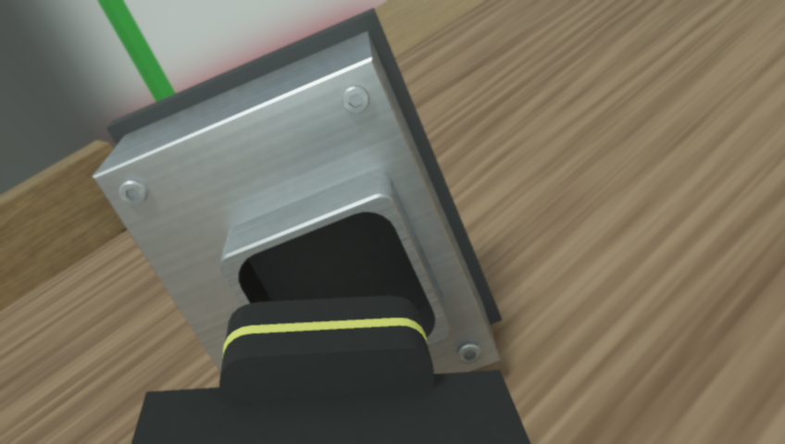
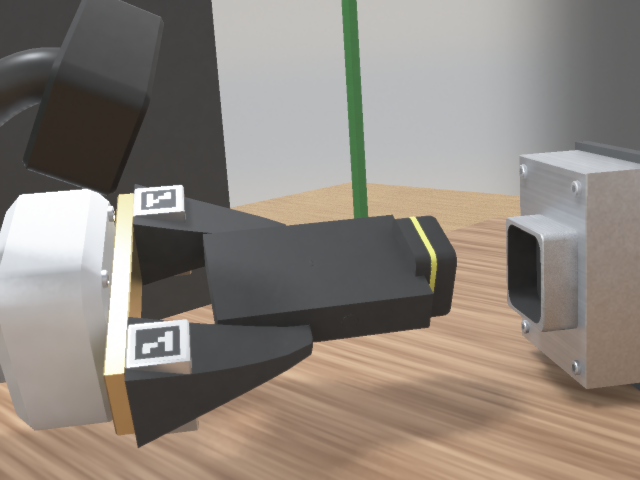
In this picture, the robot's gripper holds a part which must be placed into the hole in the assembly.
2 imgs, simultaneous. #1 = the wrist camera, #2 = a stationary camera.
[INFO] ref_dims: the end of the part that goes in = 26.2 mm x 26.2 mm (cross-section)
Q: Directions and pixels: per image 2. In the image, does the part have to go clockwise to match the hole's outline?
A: No.
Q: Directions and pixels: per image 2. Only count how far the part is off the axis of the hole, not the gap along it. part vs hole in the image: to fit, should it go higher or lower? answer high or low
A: low
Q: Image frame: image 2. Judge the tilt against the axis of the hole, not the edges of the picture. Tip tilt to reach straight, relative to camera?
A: 3° toward the camera.
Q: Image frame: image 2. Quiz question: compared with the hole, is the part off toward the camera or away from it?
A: Toward it
